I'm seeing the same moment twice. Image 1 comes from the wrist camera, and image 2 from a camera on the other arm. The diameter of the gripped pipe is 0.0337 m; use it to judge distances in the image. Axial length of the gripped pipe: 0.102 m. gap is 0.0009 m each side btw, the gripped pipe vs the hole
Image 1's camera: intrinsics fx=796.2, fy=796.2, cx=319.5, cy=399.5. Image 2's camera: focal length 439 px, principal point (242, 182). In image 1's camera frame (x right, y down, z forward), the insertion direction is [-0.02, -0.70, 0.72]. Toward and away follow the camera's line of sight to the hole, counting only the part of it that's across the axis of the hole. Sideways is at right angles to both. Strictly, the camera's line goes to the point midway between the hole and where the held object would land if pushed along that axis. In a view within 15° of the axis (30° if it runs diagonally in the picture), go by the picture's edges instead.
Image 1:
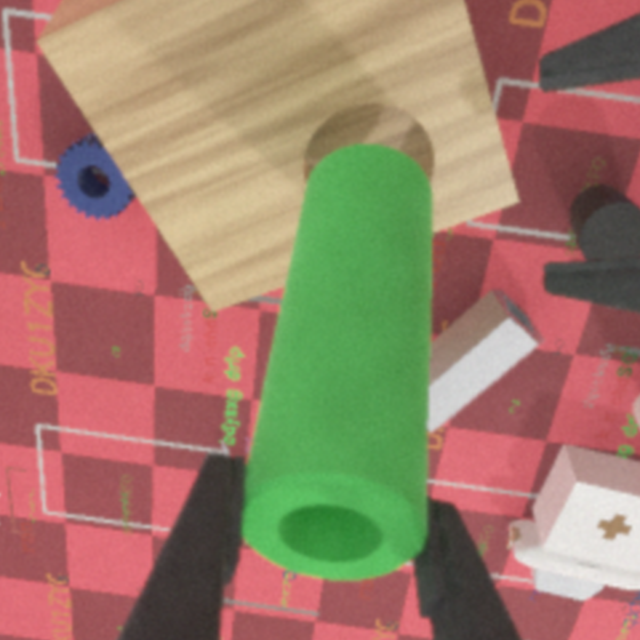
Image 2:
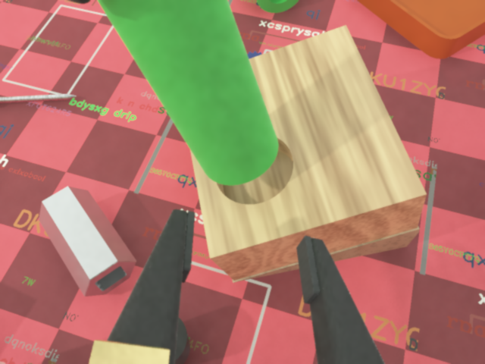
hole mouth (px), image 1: (368, 167)
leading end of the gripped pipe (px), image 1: (368, 202)
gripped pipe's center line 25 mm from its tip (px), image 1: (361, 261)
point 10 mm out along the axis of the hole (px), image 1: (371, 185)
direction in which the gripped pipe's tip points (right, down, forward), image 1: [0.11, -0.74, 0.66]
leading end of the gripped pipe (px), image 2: (239, 151)
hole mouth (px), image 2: (253, 167)
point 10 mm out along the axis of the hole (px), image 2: (247, 156)
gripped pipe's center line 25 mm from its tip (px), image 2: (219, 111)
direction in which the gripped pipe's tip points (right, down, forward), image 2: [0.29, 0.55, 0.78]
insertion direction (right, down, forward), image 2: [0.25, 0.44, 0.86]
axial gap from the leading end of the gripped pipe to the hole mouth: 12.3 mm
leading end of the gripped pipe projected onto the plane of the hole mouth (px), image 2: (246, 165)
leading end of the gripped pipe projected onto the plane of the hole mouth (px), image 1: (365, 178)
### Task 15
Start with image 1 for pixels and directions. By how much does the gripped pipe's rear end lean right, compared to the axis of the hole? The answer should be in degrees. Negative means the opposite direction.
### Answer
-8
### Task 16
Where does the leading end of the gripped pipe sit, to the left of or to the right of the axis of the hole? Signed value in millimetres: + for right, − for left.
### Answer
-1.3
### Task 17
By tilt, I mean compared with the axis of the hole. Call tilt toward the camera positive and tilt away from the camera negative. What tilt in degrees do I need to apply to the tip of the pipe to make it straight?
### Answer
-3°
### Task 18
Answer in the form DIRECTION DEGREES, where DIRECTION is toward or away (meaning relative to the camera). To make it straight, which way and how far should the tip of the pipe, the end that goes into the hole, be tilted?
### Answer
away 3
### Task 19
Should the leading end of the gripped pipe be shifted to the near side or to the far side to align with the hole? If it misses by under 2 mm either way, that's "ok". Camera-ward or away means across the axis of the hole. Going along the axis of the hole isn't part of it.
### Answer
near side
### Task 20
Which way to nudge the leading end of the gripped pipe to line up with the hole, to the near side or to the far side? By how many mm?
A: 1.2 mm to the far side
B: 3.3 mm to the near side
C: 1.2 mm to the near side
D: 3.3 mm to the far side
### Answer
B
